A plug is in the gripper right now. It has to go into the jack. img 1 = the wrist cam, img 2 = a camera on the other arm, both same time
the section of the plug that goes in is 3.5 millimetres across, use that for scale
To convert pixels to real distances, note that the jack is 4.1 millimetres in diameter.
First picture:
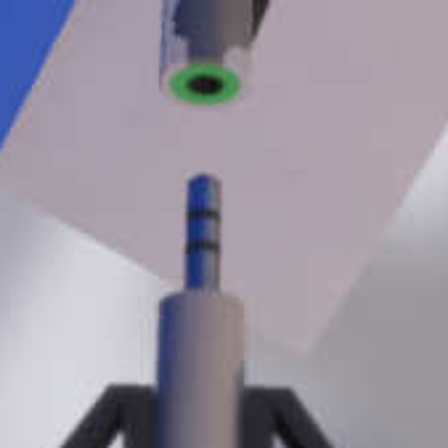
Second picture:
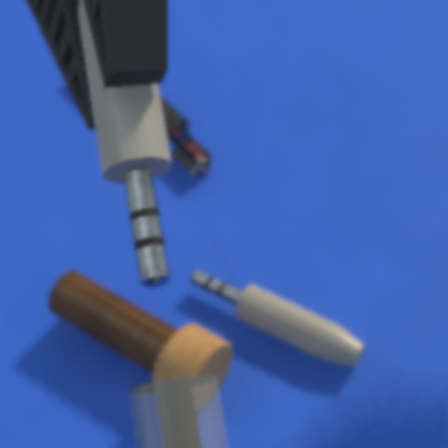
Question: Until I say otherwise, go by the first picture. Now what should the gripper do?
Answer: It's lined up and straight, so slide it straight in.
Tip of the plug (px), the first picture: (204, 180)
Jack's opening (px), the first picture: (205, 85)
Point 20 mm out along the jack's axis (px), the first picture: (201, 254)
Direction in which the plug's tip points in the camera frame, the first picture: [0.03, -0.81, 0.59]
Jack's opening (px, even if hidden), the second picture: (172, 384)
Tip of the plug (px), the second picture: (156, 284)
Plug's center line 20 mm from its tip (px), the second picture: (129, 124)
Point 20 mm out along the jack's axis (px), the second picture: (144, 215)
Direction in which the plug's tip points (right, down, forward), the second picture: [0.16, 0.94, -0.29]
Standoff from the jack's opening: 12 mm
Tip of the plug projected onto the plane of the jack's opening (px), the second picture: (172, 384)
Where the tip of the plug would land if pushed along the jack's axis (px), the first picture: (206, 85)

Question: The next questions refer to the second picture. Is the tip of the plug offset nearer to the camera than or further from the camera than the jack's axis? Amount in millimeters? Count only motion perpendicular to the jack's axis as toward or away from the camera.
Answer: 0 mm
